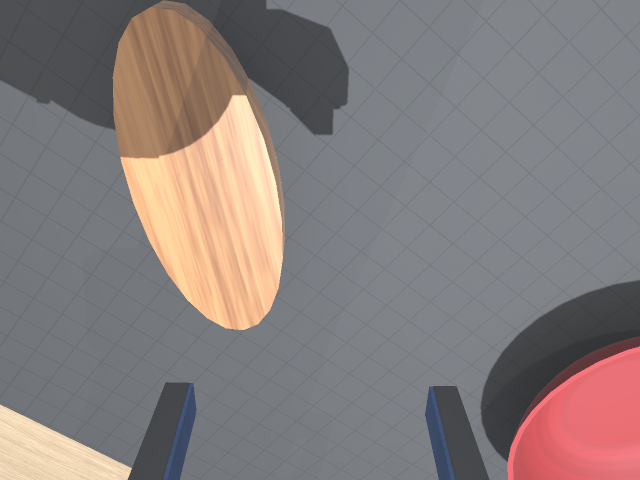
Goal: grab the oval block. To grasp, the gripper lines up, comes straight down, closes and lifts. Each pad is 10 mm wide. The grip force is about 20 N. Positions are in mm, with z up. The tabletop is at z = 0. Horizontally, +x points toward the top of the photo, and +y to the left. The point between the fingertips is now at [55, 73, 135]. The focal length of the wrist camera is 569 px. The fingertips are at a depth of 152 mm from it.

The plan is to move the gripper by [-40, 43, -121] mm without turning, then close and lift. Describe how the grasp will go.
It's held firmly, and lifts cleanly.

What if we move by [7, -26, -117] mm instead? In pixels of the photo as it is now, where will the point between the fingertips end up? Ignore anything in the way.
[372, 192]

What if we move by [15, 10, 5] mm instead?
[269, 370]
